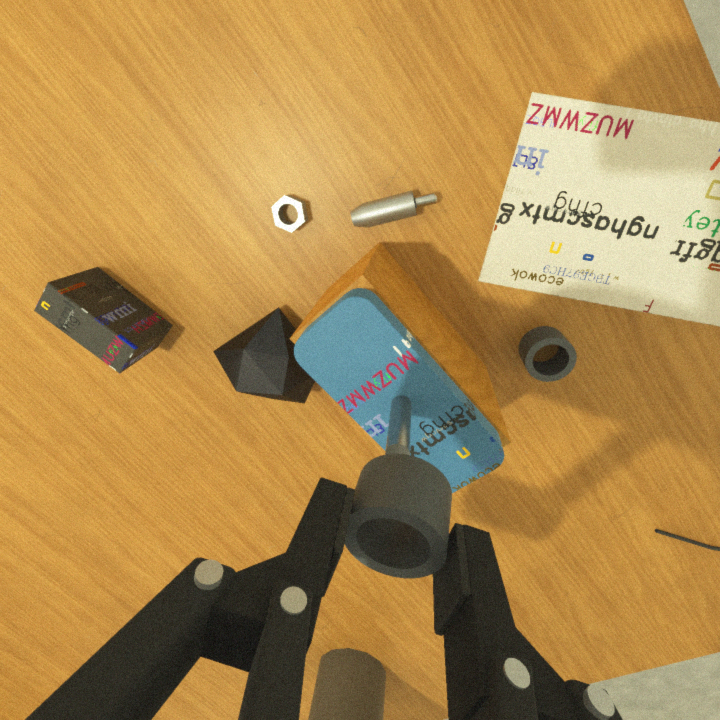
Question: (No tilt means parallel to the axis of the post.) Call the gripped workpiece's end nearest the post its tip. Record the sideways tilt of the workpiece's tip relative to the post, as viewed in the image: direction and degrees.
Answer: Right, 7°

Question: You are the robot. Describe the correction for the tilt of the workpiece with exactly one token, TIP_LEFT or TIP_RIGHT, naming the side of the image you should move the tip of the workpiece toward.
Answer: TIP_LEFT

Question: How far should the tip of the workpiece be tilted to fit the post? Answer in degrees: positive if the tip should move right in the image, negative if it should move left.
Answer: -7°

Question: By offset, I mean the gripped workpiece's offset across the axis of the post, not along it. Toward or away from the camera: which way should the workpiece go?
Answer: Away from the camera

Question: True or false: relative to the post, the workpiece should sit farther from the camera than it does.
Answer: True

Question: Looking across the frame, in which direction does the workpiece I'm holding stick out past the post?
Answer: To the right.

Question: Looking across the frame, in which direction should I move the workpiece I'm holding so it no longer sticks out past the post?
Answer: To the left.

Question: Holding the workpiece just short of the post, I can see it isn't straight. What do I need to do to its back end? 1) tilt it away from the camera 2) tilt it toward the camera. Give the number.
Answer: 2
